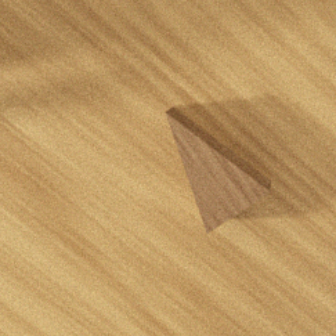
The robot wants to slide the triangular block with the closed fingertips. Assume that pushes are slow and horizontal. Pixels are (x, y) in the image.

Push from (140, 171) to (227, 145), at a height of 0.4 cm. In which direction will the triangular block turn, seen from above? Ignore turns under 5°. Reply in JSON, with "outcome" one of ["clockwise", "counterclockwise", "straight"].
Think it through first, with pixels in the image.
In the image, it goes mostly right.
The center of mass is at (217, 174).
The push's line passes above the center of mass.
Pushing right, above the center of mass, turns it clockwise.
Answer: {"outcome": "clockwise"}
